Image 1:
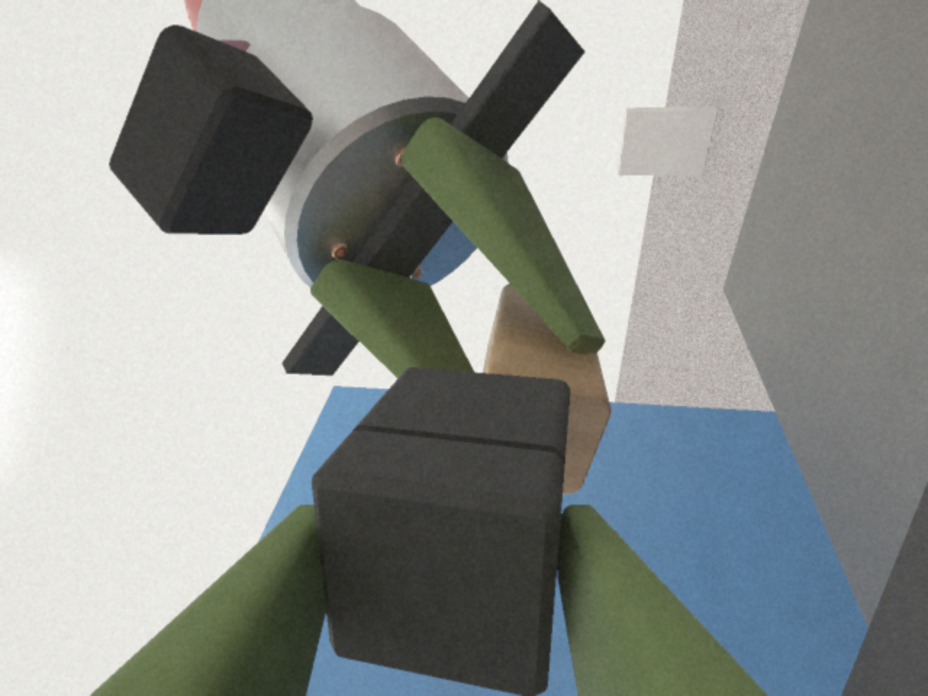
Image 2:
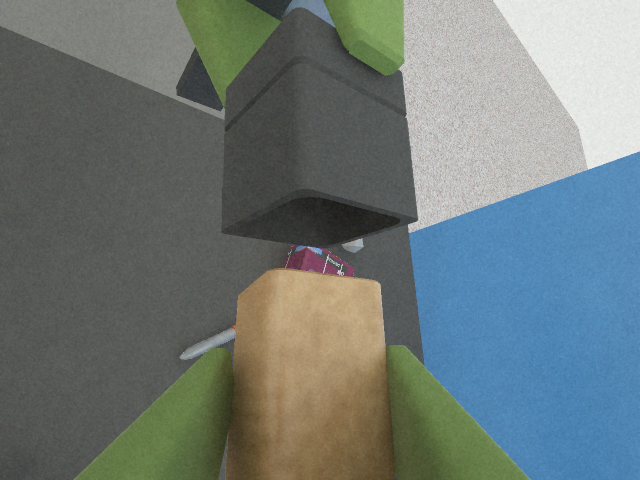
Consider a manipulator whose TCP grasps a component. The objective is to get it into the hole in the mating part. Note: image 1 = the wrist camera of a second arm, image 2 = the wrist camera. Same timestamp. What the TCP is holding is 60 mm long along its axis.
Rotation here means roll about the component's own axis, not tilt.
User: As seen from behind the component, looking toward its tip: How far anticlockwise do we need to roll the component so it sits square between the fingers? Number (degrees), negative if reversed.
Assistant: 26.7
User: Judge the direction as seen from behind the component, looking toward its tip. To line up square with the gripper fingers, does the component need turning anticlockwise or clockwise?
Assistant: Anticlockwise
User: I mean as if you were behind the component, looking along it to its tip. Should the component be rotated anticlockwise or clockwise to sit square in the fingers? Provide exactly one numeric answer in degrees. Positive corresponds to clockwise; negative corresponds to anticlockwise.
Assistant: -26.7
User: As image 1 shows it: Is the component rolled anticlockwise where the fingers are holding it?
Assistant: Yes
